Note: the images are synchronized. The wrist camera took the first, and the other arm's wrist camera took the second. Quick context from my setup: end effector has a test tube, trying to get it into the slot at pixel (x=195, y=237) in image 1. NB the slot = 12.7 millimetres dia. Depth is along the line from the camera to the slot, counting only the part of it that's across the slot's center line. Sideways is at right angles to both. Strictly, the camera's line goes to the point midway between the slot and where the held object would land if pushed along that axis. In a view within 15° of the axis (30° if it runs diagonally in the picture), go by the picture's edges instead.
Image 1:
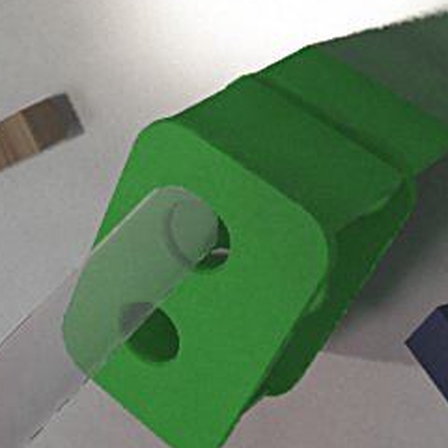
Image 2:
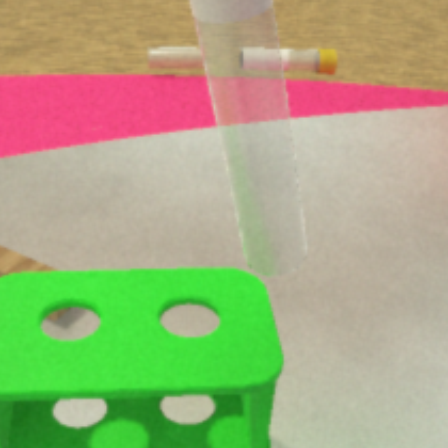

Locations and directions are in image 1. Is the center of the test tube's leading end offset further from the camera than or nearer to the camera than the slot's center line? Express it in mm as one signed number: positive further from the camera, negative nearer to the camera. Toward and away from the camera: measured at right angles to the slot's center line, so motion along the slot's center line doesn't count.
-15.9
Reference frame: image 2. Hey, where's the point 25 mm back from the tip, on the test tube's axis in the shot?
(258, 149)
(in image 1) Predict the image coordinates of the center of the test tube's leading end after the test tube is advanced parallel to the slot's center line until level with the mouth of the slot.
(247, 177)
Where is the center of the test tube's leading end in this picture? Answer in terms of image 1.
(185, 215)
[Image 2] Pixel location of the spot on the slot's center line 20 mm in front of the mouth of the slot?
(193, 234)
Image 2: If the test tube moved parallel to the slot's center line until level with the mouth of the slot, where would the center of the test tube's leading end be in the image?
(268, 323)
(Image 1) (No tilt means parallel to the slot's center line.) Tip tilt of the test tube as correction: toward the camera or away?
As correction, the tip should be tilted 10° away from the camera.
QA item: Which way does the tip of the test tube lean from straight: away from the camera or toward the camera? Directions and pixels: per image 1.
The tip leans 10° toward the camera.
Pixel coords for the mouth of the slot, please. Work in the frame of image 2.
(190, 315)
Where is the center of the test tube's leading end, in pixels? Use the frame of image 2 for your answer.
(276, 256)
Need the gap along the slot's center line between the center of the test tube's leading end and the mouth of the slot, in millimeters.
16.8
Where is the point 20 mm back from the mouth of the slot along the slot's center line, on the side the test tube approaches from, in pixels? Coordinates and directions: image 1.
(122, 283)
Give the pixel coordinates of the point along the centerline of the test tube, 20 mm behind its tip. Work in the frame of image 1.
(106, 297)
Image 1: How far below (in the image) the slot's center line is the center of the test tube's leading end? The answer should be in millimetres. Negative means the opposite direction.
-3.7
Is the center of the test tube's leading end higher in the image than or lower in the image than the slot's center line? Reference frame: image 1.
Higher
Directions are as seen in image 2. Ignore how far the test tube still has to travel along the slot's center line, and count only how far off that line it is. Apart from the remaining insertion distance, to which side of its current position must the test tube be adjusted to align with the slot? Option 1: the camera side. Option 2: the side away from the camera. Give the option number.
2
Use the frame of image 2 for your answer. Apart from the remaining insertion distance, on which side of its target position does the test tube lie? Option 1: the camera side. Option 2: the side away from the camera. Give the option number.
1
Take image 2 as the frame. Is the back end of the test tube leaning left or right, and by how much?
Left, 12°
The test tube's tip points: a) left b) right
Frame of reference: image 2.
b
